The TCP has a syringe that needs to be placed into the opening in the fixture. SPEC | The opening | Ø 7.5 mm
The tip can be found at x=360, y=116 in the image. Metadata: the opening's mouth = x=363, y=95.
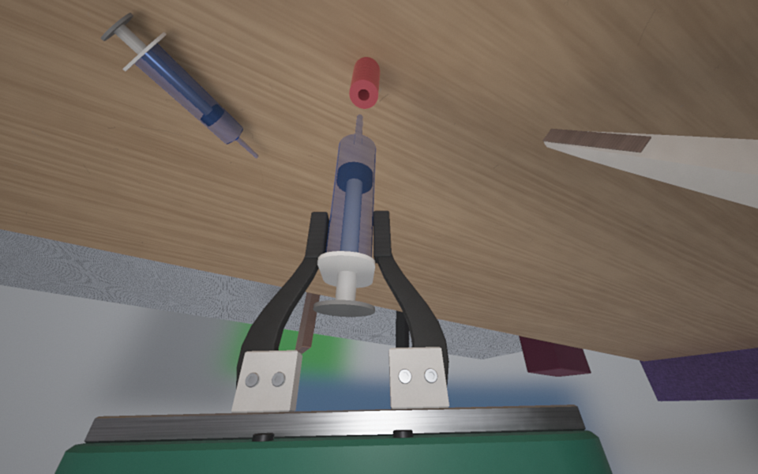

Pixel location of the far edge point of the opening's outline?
x=362, y=100
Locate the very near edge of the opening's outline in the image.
x=364, y=89
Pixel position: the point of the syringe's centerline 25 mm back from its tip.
x=357, y=149
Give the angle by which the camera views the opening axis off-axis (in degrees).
29
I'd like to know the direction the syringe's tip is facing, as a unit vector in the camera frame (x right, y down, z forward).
[0.02, -0.89, 0.45]
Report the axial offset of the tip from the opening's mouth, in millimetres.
29.0
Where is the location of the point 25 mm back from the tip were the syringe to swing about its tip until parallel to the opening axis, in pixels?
x=356, y=145
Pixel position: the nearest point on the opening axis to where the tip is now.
x=360, y=122
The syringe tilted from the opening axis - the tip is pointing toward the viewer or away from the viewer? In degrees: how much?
7 deg toward
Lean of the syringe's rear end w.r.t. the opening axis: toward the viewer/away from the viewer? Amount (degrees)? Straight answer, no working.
7 deg away
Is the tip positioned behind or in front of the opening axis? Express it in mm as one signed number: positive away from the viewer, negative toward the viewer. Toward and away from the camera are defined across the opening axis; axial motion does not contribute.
-3.2
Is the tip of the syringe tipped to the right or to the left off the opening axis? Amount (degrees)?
2 deg left
